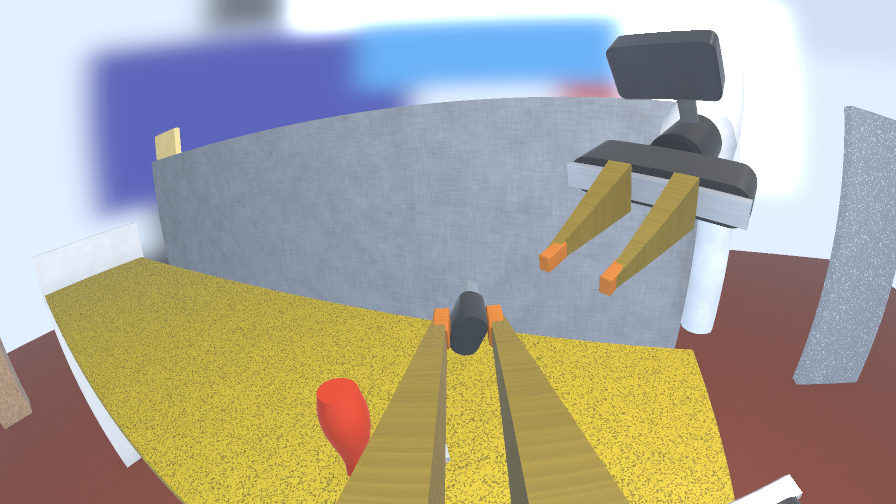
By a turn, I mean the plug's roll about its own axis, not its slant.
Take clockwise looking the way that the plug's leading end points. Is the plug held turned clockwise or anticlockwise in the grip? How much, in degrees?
Clockwise, 26°

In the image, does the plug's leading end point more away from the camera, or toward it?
Away

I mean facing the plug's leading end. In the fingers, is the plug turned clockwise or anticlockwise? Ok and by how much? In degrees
Anticlockwise, 26°
